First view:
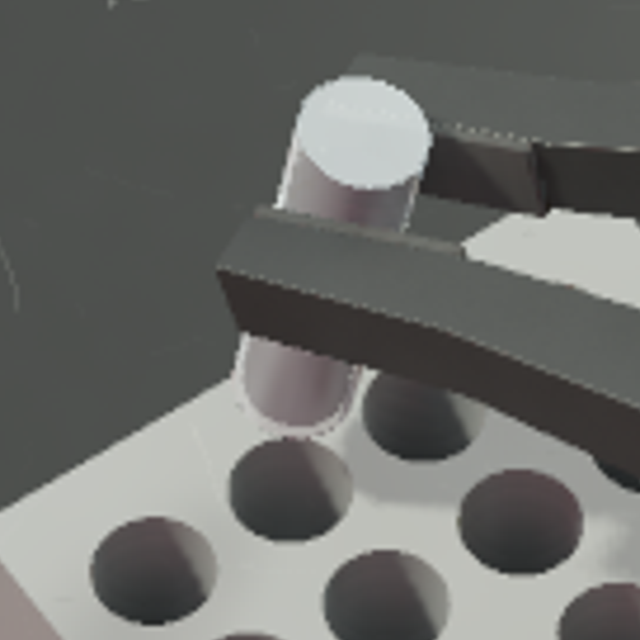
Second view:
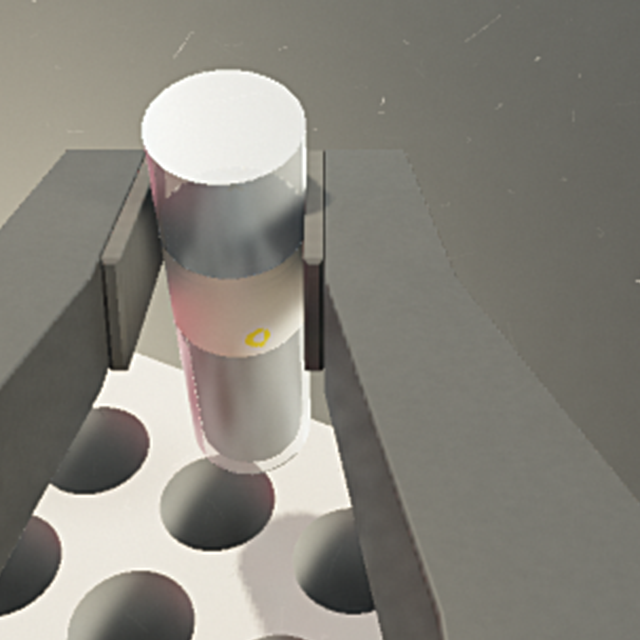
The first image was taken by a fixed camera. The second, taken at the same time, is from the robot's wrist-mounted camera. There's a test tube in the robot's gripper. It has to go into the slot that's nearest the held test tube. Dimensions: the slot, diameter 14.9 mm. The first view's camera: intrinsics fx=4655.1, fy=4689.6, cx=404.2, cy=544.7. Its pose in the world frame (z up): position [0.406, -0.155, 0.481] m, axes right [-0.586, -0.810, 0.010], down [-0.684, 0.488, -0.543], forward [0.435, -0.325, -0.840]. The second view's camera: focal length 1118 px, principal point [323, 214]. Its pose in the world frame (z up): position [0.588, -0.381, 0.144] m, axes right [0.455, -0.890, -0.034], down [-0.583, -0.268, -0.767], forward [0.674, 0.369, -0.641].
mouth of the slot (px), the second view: [217, 501]
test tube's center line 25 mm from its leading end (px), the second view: [240, 305]
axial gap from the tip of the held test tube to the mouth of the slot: 12.1 mm
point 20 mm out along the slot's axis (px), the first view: [288, 392]
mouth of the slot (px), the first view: [290, 489]
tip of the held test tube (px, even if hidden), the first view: [292, 390]
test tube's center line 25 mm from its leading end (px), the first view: [325, 271]
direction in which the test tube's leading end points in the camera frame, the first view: [-0.17, 0.50, 0.85]
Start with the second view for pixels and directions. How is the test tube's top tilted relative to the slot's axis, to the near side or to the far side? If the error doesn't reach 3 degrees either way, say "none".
near side
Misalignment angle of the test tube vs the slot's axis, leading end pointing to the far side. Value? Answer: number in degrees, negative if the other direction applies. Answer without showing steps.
9
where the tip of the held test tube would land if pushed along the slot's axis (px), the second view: [259, 485]
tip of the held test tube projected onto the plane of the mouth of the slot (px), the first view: [293, 449]
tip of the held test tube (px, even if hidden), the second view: [252, 425]
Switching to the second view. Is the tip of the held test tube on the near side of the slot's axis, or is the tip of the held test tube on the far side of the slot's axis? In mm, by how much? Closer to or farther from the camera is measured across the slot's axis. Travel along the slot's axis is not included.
1.4 mm to the far side
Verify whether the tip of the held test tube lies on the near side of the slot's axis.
no
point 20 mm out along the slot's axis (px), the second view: [201, 398]
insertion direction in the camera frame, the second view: [0.03, 0.77, 0.64]
